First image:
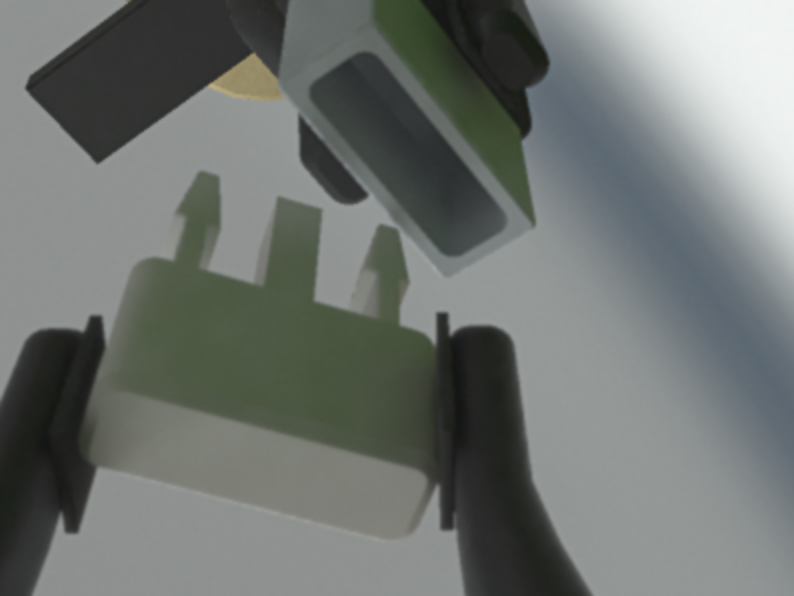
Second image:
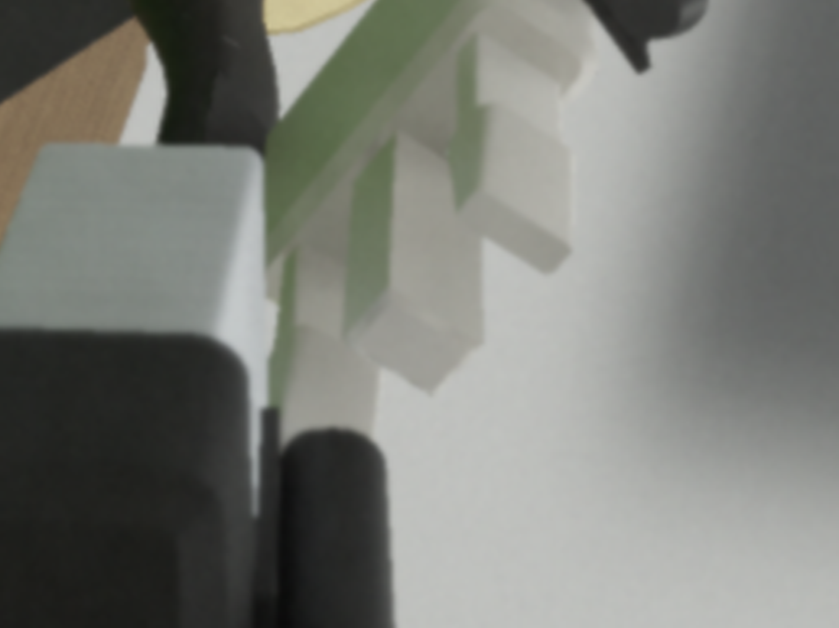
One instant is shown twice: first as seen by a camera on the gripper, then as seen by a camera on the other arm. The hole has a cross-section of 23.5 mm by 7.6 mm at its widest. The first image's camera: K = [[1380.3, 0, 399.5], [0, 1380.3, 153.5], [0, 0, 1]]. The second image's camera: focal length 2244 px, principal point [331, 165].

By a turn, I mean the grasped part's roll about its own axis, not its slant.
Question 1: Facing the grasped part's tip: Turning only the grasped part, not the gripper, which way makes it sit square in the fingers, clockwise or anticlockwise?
Clockwise
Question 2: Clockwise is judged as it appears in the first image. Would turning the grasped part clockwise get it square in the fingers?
No
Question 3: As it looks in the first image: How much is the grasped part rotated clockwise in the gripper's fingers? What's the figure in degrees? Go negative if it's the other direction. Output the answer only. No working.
19
